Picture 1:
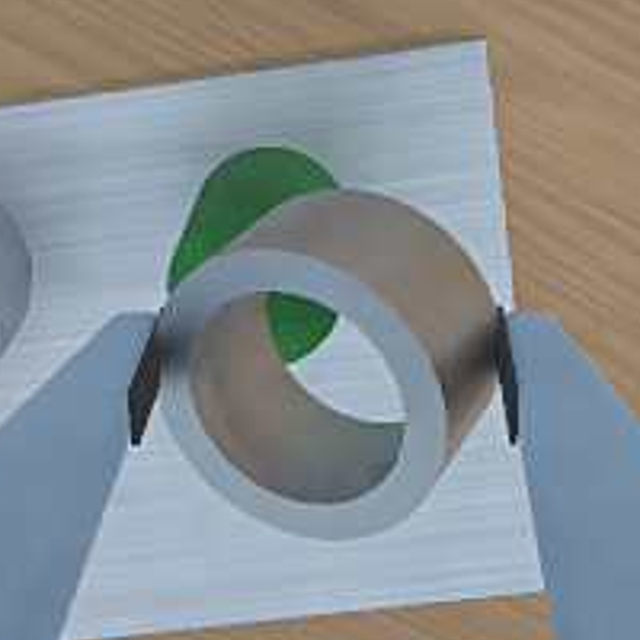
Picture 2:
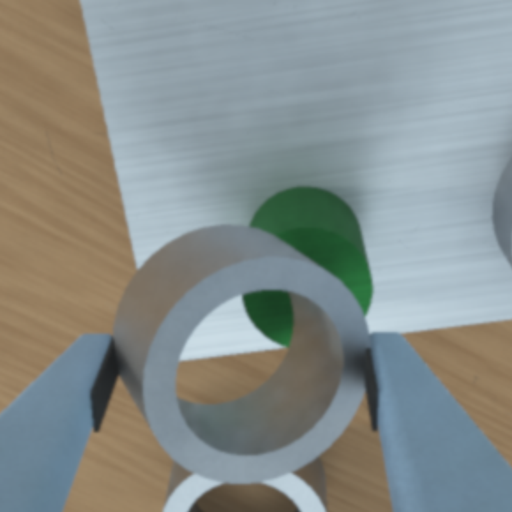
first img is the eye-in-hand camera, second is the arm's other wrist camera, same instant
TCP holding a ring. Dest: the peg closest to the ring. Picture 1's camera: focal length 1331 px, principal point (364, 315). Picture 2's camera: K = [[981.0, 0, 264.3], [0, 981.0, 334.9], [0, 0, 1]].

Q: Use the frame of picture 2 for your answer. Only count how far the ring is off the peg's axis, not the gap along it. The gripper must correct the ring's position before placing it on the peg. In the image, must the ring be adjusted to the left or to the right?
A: To the right
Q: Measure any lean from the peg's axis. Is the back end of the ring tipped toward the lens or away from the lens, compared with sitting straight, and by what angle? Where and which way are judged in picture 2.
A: Toward the lens, 4°
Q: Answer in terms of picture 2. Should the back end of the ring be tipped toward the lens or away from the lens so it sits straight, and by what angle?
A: Away from the lens, 4°
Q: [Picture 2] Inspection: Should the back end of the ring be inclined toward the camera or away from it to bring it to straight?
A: The back end should be inclined 4° away from the camera.
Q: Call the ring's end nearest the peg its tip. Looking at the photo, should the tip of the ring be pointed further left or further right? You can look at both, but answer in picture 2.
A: It should be pointed further right.
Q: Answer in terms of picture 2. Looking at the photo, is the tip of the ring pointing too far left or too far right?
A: It's pointing too far left.
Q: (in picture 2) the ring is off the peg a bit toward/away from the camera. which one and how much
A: away, 2.2 mm
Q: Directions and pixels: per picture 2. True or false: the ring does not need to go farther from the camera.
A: True
